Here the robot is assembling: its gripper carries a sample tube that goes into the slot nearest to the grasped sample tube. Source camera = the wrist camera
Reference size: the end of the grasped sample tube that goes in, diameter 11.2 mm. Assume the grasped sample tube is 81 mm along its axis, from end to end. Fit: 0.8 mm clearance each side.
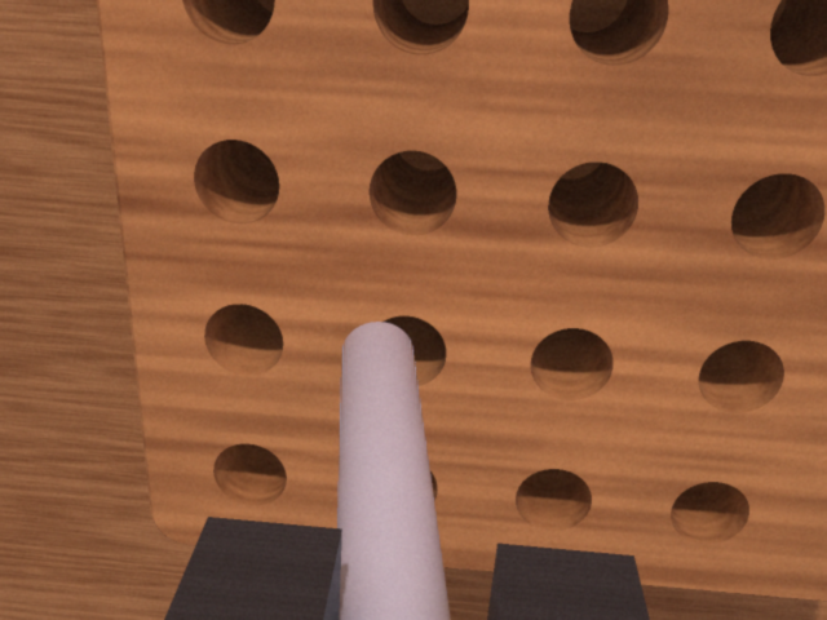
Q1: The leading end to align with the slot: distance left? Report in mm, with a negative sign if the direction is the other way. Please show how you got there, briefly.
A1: Leading end at x=377, y=351, slot at x=406, y=352
Gap along the axis ≈ 0.9 mm
Pushed straight in, it lands at x=378, y=348
Its miss has a component of 28.0 px left
Scale that way ≈ 6.36 px/mm
Offset = 28.0 / 6.36 = 4.4 mm
Answer: -4.4
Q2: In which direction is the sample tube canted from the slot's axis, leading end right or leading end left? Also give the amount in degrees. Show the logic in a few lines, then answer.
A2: Leading end at x=377, y=351
50 mm back along its center line: x=390, y=574
If it were straight, that would be at x=320, y=571
The difference has a component of 68.8 px right
At about 9.61 px/mm, that's 68.8 / 9.61 = 7.2 mm
Its back end leans asin(7.2 / 50) = 8° that way, so its leading end points left
Answer: 8° left
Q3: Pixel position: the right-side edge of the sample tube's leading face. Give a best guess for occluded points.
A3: x=408, y=356
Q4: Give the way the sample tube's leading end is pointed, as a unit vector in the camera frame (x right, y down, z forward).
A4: [-0.06, -0.42, 0.90]
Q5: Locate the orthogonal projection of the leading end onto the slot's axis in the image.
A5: x=405, y=355
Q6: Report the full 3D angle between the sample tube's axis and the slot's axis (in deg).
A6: 8
